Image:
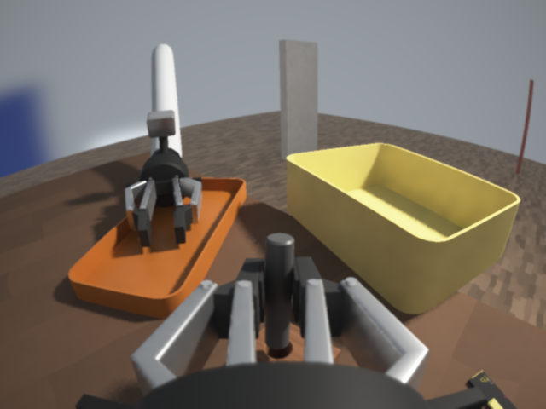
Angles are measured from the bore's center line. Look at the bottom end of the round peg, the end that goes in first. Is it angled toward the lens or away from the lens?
toward
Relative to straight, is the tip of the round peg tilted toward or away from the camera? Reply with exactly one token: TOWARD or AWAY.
TOWARD
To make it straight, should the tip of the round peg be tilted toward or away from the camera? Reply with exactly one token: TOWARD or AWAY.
AWAY
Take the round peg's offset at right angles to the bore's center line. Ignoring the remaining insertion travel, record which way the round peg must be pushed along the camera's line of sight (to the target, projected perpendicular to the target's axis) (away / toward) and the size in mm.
Away, 4.0 mm
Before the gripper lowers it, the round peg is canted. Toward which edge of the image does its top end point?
Right
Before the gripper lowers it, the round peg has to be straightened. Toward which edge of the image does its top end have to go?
Left
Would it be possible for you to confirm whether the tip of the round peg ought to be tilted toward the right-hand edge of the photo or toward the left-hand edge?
It ought to be tilted toward the right-hand edge.
